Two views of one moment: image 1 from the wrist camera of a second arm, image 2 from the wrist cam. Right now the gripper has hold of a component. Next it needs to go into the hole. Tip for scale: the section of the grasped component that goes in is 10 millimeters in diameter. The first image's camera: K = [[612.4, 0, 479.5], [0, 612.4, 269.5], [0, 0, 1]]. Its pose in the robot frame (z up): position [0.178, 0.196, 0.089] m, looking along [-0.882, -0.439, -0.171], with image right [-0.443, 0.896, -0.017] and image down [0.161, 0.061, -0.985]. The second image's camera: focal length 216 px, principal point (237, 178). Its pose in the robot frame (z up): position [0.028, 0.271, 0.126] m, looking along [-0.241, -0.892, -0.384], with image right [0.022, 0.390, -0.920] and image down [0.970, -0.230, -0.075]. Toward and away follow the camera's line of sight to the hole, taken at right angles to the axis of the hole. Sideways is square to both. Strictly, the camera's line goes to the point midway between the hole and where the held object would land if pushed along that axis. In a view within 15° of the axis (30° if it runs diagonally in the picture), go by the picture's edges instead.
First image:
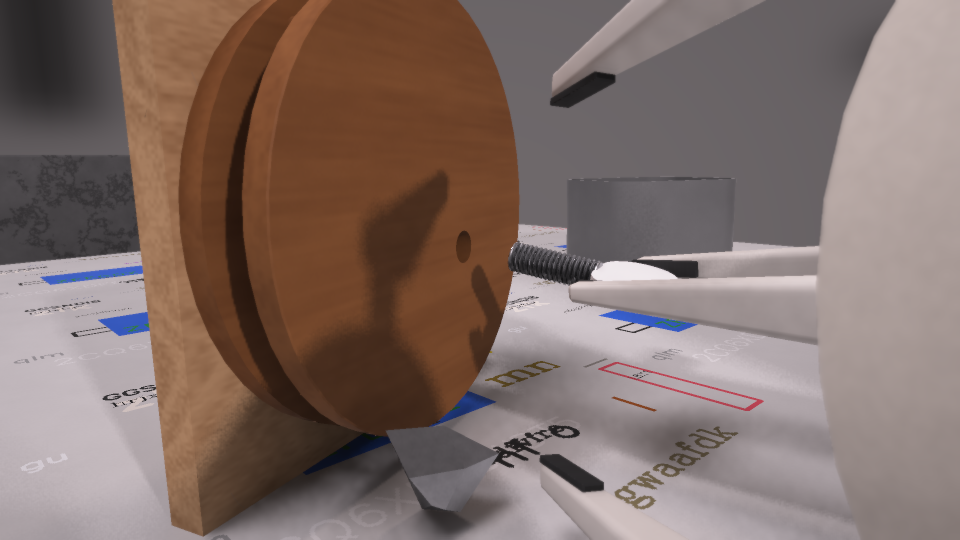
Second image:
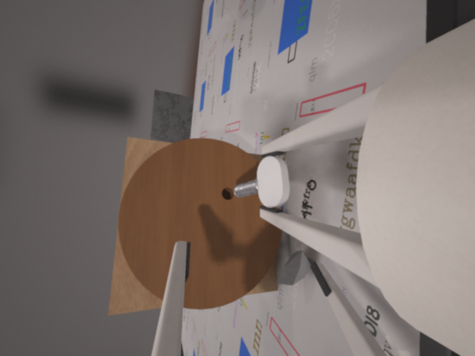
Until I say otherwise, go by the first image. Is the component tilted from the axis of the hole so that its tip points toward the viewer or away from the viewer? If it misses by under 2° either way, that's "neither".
neither
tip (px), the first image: (513, 256)
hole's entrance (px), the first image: (463, 246)
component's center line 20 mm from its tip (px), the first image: (572, 270)
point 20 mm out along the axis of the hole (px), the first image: (518, 249)
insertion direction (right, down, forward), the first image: [-0.90, -0.06, 0.44]
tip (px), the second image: (238, 191)
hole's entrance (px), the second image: (227, 193)
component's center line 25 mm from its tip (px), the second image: (258, 185)
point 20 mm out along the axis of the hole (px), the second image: (236, 189)
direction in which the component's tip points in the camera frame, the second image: [-0.55, 0.20, 0.81]
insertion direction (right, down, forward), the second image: [-0.39, 0.23, 0.89]
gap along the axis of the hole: 18.8 mm
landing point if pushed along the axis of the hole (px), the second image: (230, 195)
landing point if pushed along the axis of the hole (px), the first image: (462, 253)
